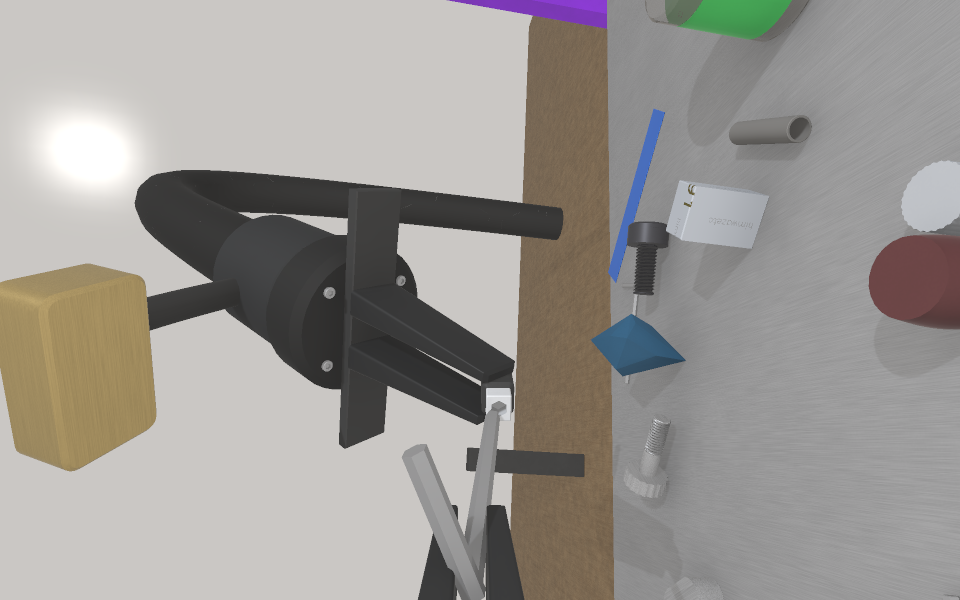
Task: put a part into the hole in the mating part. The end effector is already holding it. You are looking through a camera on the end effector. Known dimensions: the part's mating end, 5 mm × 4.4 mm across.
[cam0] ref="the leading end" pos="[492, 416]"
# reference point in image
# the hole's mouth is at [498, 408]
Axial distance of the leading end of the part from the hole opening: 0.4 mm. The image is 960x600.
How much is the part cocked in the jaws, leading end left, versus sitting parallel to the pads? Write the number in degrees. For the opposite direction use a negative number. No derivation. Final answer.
-4.9

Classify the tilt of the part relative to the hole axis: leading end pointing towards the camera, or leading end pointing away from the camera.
Away

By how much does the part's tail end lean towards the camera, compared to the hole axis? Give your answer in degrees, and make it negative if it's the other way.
3.3

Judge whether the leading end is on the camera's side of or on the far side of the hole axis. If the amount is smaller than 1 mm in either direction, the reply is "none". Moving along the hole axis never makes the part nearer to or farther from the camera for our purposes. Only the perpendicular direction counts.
Far side

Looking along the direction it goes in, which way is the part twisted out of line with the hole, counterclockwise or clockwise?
It's twisted 21.5° counterclockwise out of line.

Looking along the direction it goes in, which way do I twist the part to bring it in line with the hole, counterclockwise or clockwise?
Twist it 21.5° clockwise.

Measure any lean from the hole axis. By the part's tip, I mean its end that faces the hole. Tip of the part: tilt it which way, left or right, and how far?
4.6° to the left

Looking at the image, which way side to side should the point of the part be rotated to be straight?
Left

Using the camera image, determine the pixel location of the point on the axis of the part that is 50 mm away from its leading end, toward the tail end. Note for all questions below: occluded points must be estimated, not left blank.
[481, 495]

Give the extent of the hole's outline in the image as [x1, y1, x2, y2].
[491, 401, 506, 416]

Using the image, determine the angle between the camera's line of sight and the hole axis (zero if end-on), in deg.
24.7°

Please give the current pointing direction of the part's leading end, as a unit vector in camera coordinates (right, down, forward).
[0.08, -0.17, 0.98]

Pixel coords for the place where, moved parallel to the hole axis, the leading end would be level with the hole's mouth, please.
[492, 416]
